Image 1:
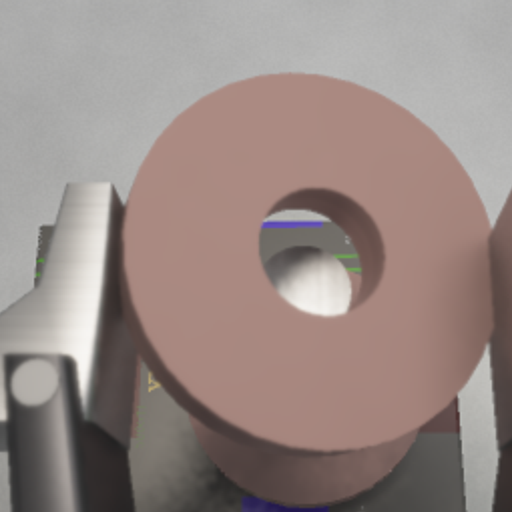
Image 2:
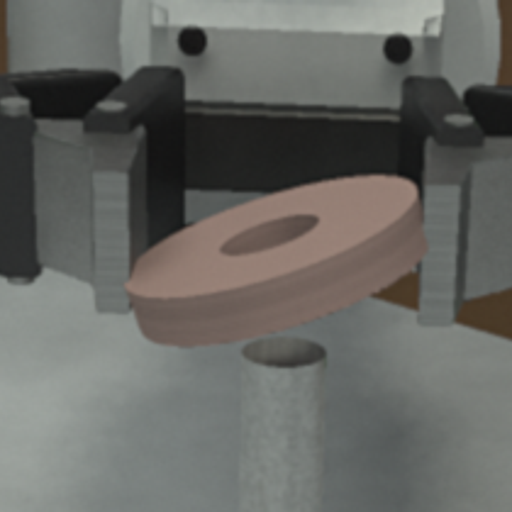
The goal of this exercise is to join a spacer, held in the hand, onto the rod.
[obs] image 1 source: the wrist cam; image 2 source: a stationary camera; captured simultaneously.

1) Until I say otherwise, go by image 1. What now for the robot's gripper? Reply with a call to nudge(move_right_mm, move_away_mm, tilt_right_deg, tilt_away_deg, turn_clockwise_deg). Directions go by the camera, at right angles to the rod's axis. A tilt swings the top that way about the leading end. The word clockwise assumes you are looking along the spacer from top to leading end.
nudge(-0.1, 0.6, -18, 3, 0)
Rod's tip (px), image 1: [303, 290]
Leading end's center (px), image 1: [302, 268]
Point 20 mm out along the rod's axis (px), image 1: [300, 237]
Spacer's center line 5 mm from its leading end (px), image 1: [315, 256]
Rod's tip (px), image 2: [284, 352]
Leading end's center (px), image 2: [285, 283]
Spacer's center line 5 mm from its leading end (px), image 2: [275, 252]
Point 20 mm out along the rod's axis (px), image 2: [286, 225]
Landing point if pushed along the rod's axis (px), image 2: [283, 350]
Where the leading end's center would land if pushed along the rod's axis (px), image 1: [303, 294]
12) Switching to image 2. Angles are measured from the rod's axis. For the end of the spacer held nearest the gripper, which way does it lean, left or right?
left
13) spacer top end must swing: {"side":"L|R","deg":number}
{"side":"R","deg":18}
